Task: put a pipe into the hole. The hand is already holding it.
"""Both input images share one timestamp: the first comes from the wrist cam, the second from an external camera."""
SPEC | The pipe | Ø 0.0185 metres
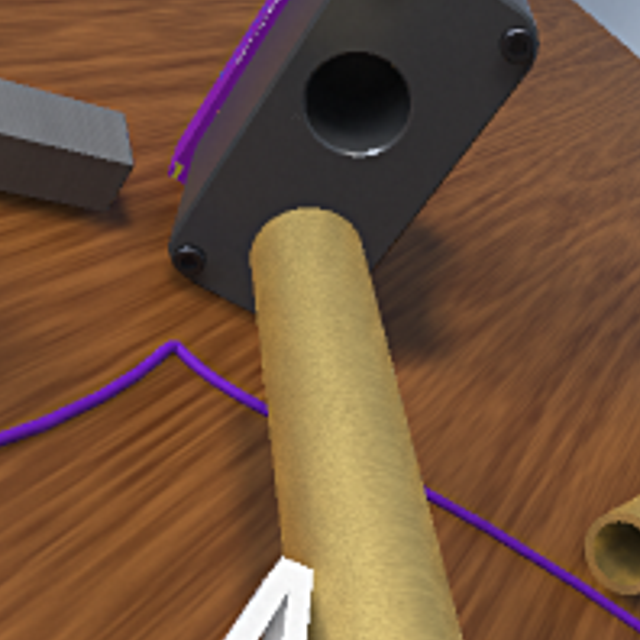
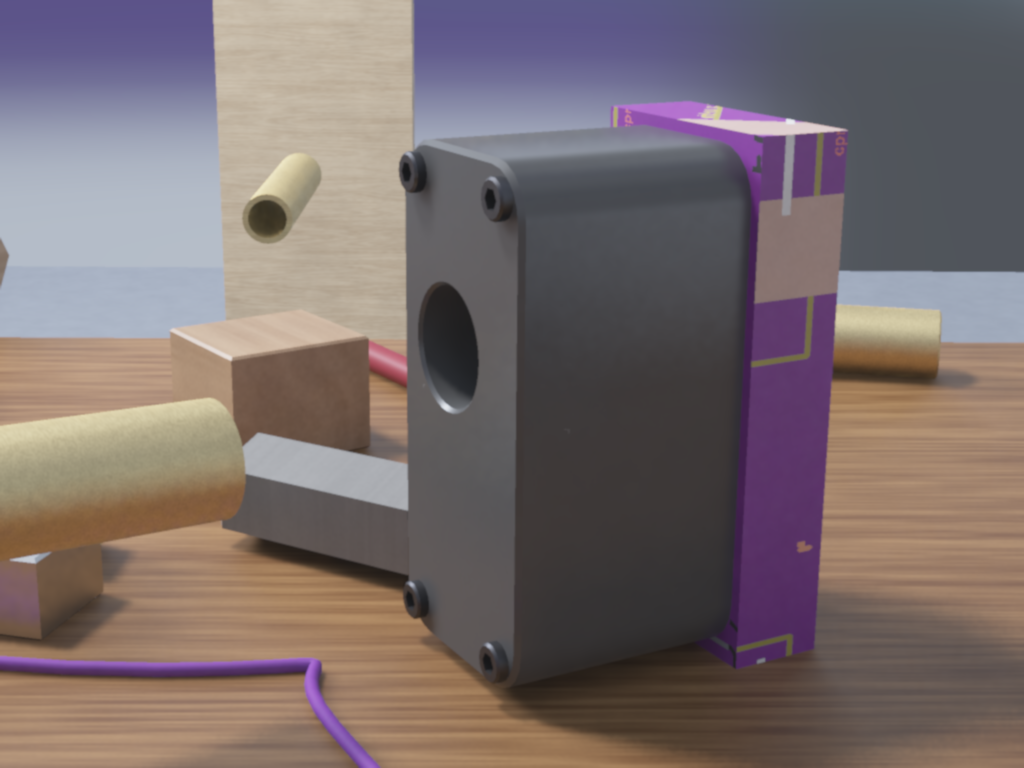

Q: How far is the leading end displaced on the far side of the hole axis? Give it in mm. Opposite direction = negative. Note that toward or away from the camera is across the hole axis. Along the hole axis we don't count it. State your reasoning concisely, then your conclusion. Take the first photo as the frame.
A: The first photo: leading end at [307, 256], hole at [357, 105]
The second photo: leading end at [215, 459], hole at [447, 347]
Let g be the gap along the axis, d the offset away from the first photo's camera, and s the offset to the right in the first photo
s ≈ -7.4 mm
In the first photo it looks 24.7 mm out along the axis: 0.4 g + 0.92 d + 0.04 s = 24.7
In the second photo it looks 36.5 mm out along the axis: 0.9 g - 0.1 d - 0.43 s = 36.5
Solving: g = 38.2 mm, d = 10.6 mm
Final answer: 10.6
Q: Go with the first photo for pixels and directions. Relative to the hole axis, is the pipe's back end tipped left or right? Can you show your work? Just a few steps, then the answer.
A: Leading end at [307, 256]
50 mm back along its center line: [345, 465]
If it were straight, that would be at [290, 457]
The difference has a component of 55.0 px right
At about 7.75 px/mm, that's 55.0 / 7.75 = 7.1 mm
Its back end leans asin(7.1 / 50) = 8° that way, so its leading end points left
Final answer: Right
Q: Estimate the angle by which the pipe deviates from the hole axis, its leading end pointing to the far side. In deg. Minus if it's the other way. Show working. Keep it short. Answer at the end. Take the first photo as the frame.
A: If it were straight, the pipe would be seen about 31° from end-on
It's seen about 33° from end-on
Its back end leans 33 - 31 = 2° to the far side, so its leading end points to the near side
Final answer: -2
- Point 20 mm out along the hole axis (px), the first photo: [356, 152]
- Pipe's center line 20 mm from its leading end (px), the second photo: [89, 479]
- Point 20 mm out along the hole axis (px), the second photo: [330, 363]
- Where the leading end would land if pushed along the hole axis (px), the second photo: [443, 423]
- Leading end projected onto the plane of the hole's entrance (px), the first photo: [315, 153]
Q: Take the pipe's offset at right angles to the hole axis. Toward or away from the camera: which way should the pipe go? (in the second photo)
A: Toward the camera
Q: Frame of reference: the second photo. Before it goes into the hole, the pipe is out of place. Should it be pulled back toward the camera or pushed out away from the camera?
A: Pulled back
